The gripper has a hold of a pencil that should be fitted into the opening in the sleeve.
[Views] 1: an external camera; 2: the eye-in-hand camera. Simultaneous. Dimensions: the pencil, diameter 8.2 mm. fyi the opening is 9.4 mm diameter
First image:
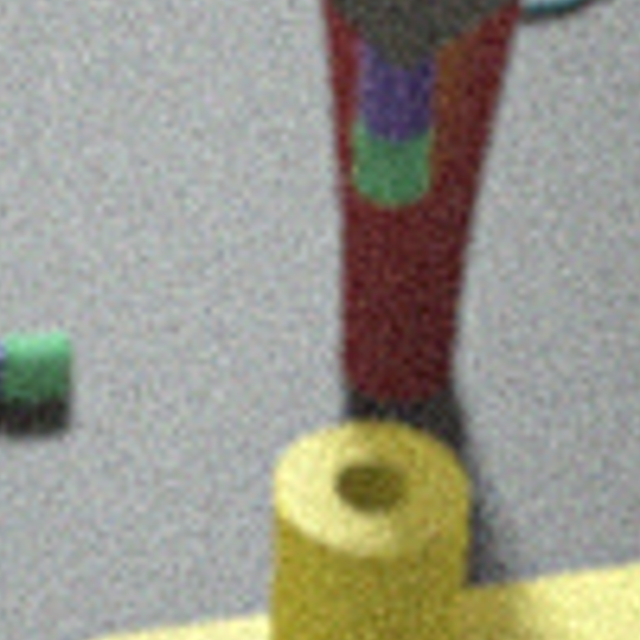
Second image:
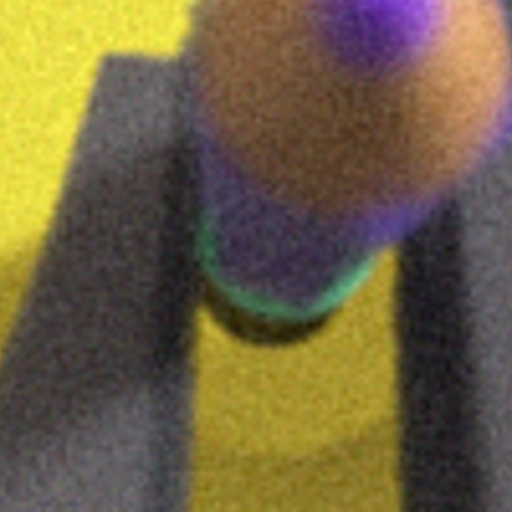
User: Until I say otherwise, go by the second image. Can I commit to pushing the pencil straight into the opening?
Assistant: Yes. It's lined up and straight, so push it straight in.
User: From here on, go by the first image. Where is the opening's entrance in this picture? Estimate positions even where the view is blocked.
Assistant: x=372, y=486
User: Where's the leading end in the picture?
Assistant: x=390, y=186
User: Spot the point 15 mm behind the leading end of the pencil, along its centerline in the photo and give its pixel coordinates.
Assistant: x=396, y=79
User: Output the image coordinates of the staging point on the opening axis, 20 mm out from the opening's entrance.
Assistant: x=380, y=355
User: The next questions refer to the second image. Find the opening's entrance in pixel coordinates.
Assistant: x=272, y=270
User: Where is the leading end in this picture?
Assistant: x=287, y=230
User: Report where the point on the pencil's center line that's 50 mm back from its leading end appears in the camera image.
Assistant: x=319, y=150
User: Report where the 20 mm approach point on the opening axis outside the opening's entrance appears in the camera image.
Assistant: x=278, y=256
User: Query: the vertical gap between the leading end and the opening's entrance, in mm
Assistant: 44.6 mm
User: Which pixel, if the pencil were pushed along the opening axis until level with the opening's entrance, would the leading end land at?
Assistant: x=273, y=267
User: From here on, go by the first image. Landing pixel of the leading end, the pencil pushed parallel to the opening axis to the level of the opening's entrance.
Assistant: x=371, y=485
